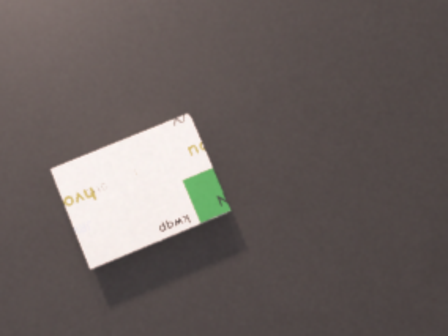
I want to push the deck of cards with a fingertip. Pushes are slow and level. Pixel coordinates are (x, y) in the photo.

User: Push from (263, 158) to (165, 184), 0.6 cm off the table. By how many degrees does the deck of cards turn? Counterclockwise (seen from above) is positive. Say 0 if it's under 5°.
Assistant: 0

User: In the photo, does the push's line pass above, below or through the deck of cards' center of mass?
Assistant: Through it

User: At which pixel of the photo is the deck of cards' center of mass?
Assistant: (140, 191)
